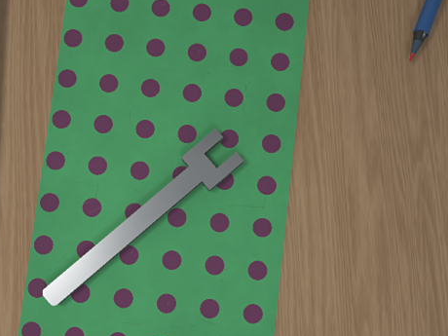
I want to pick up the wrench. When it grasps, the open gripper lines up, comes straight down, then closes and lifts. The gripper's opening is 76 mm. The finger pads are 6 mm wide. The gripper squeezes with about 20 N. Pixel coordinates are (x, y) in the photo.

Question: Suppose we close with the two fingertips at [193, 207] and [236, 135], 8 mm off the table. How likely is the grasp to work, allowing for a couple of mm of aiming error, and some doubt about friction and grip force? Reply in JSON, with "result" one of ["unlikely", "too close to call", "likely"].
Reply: {"result": "too close to call"}
